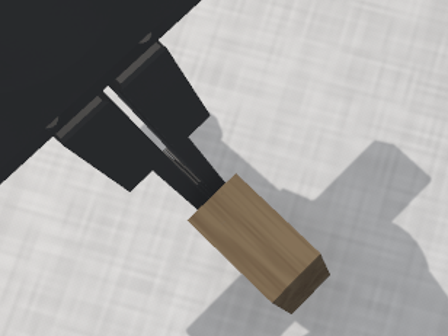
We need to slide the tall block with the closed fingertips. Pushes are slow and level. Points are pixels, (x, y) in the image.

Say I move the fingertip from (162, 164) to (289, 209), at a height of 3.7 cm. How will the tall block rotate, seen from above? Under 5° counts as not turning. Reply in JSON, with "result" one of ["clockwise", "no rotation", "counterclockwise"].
{"result": "clockwise"}
